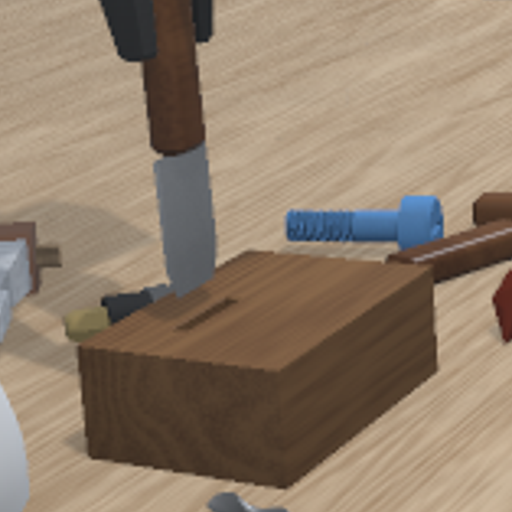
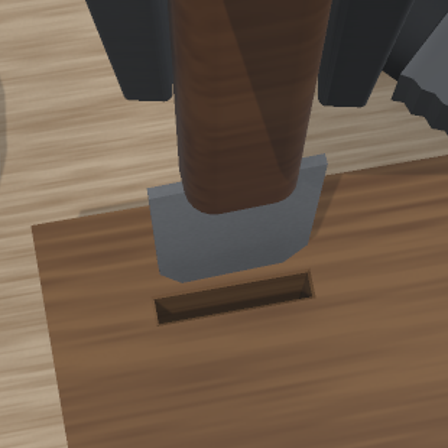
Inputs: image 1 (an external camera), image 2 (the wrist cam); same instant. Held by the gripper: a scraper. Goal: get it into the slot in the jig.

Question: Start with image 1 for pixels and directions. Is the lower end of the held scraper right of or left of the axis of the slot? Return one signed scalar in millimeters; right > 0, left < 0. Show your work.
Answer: Bottom at [195, 287], slot at [206, 313]
Gap along the axis ≈ 7.5 mm
Pushed straight in, it lands at [197, 312]
Its miss has a component of 8.3 px left
Scale that way ≈ 3.53 px/mm
Offset = 8.3 / 3.53 = 2.4 mm
Answer: -2.4
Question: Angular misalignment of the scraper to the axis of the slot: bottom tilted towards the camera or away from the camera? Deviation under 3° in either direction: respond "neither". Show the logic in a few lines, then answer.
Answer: If it were straight, the scraper would be seen about 73° from end-on
It's seen about 74° from end-on
Its top leans 74 - 73 = 1° away from the camera, so its bottom points towards the camera
Answer: neither
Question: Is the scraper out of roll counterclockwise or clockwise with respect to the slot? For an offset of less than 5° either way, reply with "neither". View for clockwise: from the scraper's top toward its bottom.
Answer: neither
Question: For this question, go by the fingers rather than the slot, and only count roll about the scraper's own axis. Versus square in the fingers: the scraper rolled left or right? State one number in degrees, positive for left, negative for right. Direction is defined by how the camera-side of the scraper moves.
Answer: -14
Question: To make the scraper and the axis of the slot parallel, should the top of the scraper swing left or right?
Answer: right
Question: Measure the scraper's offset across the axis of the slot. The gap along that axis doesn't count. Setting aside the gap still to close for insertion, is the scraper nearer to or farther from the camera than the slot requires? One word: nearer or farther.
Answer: farther
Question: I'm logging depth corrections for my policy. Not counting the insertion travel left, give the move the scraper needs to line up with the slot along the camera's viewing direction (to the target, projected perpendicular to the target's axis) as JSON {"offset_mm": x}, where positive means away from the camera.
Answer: {"offset_mm": -1.6}
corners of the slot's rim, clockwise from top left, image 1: [171, 329], [225, 297], [239, 299], [186, 331]
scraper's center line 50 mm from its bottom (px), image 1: [175, 115]
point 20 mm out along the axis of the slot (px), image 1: [200, 246]
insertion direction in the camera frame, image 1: [0.08, 0.97, 0.25]
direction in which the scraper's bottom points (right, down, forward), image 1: [0.11, 0.97, 0.23]
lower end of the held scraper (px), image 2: [232, 270]
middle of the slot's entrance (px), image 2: [233, 297]
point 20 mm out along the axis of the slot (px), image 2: [236, 263]
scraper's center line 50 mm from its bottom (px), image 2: [239, 144]
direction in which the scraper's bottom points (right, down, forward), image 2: [-0.04, 0.22, 0.97]
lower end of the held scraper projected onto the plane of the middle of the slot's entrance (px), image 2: [231, 282]
